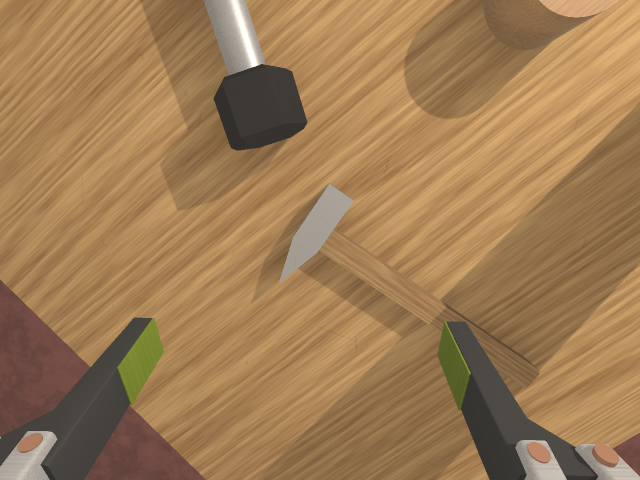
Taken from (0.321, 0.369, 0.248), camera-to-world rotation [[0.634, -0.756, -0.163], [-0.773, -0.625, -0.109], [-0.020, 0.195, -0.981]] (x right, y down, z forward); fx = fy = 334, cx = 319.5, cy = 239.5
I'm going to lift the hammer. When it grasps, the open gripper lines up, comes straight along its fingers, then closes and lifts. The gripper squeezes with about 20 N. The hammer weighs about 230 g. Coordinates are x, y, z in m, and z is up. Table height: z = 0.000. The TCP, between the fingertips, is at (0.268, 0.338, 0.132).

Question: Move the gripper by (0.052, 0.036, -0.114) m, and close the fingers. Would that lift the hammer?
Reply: No

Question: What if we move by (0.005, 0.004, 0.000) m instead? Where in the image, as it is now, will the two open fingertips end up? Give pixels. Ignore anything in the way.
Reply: (159, 319) and (443, 323)

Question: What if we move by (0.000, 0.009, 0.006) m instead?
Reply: (129, 329) and (426, 333)

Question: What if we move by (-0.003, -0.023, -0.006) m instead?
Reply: (211, 366) and (473, 370)

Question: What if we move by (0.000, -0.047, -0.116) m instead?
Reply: (290, 298) and (435, 300)

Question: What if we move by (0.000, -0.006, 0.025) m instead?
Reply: (135, 386) and (483, 391)

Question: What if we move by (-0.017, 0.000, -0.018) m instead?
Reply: (158, 343) and (400, 346)

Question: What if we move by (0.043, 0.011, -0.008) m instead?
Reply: (209, 228) and (491, 230)

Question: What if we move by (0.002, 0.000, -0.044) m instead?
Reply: (204, 291) and (414, 293)
